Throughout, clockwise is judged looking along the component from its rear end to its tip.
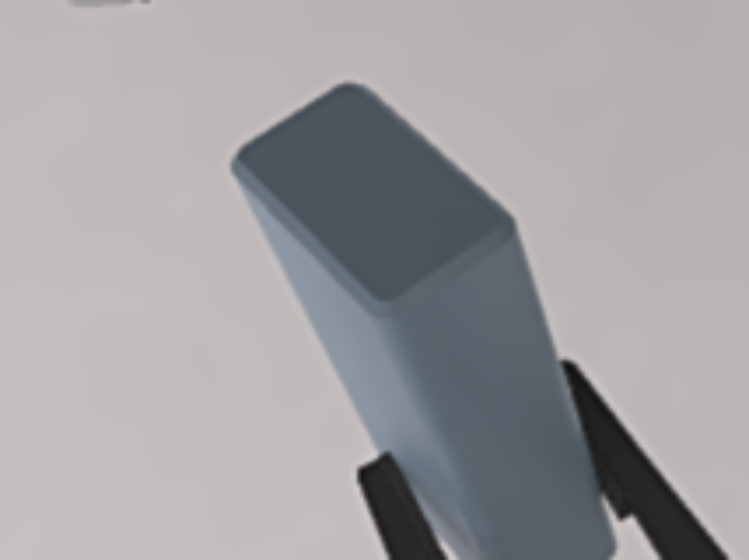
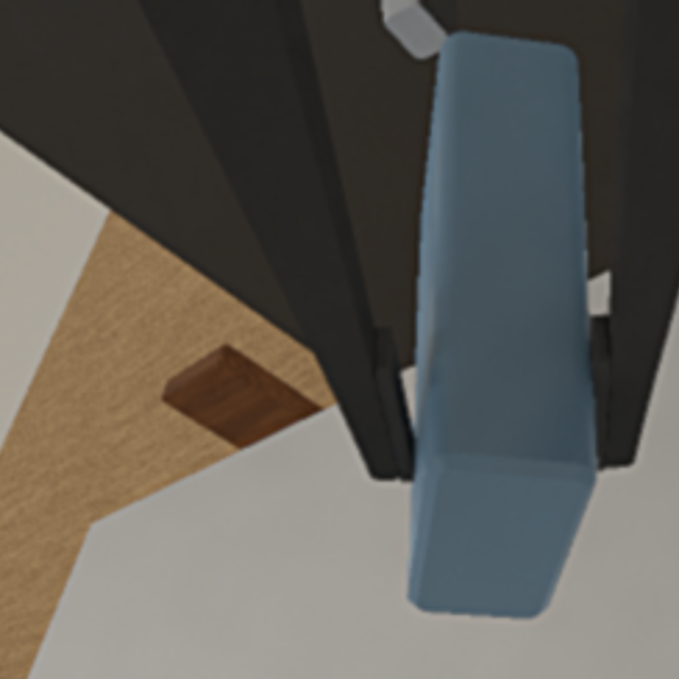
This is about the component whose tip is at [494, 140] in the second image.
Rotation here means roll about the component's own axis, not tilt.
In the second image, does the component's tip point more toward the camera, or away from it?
away
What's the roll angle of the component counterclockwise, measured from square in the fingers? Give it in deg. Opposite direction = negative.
-11.4
